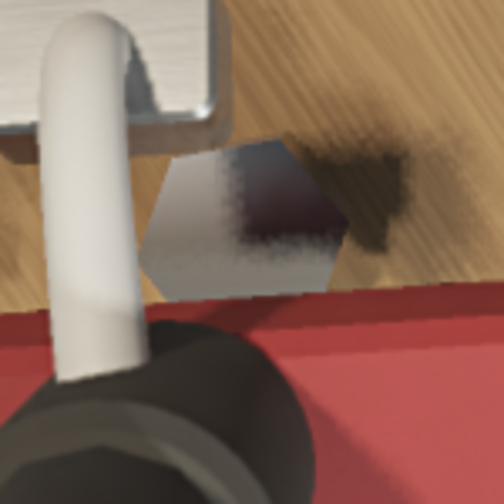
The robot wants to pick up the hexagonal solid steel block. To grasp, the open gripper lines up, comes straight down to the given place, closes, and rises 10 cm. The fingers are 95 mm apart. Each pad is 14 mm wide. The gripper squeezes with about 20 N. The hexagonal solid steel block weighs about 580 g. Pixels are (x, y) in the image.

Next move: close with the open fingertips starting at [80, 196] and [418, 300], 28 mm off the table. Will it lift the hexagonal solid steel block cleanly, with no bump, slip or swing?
Yes
